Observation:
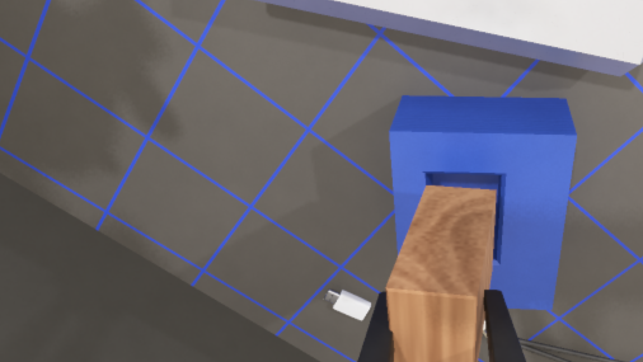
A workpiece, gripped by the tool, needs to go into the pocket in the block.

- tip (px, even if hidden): (460, 229)
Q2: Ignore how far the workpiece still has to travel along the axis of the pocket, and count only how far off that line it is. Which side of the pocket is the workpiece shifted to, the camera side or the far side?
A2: The camera side, 7.0 mm.
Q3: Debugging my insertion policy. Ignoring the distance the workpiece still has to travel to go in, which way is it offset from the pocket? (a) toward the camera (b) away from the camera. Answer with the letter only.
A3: a
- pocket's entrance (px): (462, 220)
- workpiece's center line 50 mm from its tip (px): (439, 310)
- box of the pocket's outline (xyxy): [424, 175, 501, 262]
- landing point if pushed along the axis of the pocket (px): (462, 206)
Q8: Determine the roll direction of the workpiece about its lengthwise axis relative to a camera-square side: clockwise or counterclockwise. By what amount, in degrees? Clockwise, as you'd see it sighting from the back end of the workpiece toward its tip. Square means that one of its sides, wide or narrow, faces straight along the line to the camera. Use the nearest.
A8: counterclockwise, 12°
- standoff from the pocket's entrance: 17.8 mm
